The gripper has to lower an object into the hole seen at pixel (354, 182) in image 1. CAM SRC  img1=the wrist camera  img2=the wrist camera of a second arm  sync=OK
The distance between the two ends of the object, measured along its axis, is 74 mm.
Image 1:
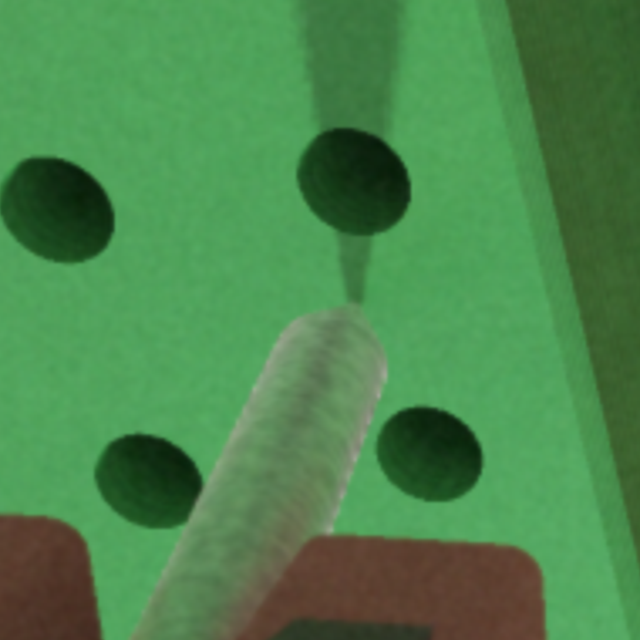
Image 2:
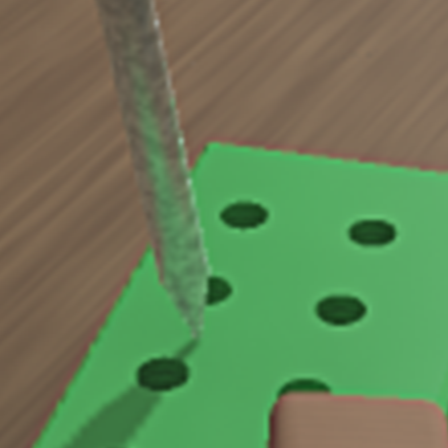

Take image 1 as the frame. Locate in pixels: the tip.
x=353, y=309

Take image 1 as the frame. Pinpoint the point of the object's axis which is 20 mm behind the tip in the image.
x=294, y=447

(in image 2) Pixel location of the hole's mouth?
x=162, y=374

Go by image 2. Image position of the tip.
x=197, y=337

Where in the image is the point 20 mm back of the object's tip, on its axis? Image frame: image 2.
x=163, y=180

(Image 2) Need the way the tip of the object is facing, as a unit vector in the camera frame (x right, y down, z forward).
[0.11, 0.77, 0.63]

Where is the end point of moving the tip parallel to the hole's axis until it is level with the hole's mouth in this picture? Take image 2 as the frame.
x=197, y=338

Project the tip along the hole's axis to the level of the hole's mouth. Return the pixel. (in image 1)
x=354, y=307

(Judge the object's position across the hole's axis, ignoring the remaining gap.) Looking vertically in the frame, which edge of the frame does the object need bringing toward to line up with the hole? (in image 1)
The top edge

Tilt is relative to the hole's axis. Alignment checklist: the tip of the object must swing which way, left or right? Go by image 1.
right

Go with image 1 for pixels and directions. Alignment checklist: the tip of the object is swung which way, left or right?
left
